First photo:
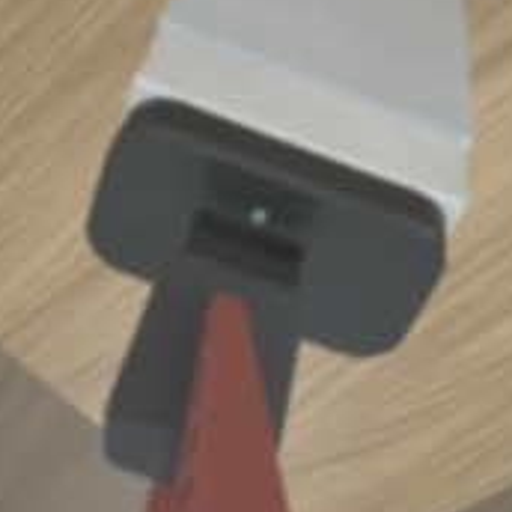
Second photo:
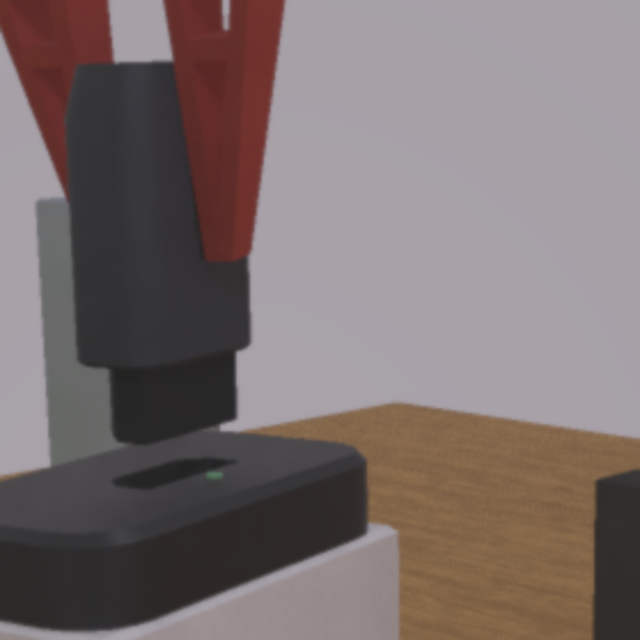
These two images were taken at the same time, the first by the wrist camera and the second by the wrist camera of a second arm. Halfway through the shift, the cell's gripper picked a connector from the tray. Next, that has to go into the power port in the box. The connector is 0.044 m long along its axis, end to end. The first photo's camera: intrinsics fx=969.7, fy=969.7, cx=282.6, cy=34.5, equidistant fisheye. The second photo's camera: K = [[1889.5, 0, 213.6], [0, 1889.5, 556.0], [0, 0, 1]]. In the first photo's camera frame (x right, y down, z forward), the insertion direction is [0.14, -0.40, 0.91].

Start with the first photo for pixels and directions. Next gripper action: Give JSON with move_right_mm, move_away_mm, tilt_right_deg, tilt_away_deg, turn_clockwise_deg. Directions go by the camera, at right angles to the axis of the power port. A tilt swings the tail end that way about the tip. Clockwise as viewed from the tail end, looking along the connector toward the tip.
{"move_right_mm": 0.1, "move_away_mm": 0.0, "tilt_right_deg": 0, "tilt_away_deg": 0, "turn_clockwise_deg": 0}
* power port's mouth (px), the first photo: [245, 245]
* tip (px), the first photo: [239, 263]
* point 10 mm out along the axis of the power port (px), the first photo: [235, 281]
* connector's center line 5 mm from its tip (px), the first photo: [234, 282]
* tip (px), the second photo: [169, 430]
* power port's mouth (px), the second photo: [170, 472]
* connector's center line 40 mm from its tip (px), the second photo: [155, 99]
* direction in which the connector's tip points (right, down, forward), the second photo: [0.03, 0.97, 0.25]
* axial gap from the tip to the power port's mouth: 5 mm
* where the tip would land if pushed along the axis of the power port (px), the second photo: [170, 472]
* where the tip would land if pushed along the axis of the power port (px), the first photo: [245, 244]
